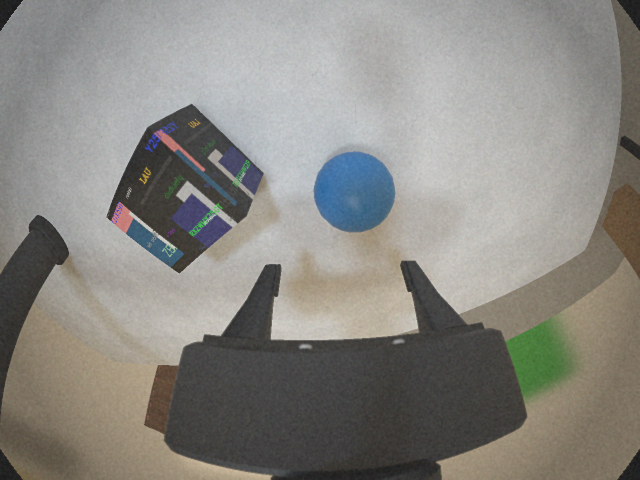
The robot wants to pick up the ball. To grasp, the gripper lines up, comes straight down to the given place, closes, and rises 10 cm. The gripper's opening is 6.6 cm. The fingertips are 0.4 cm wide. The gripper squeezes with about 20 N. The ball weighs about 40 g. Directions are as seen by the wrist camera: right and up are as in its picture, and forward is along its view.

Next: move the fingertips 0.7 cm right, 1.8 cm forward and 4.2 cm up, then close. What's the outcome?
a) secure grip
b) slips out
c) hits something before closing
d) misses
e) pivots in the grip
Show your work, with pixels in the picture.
Open fingertips: (297, 194) and (400, 193)
Their height above the table: 2.5 cm
Way in: clear.
The fingers overlap it by 2.6 cm from their tips.
Width at the pads: 5.0 cm
Once gripped, the pads press on it head-on.
Weight: about 40 g
Center of mass: (354, 191), 0.1 cm horizontally from the middle of where it's gripped
The pads can hold that.
Answer: a
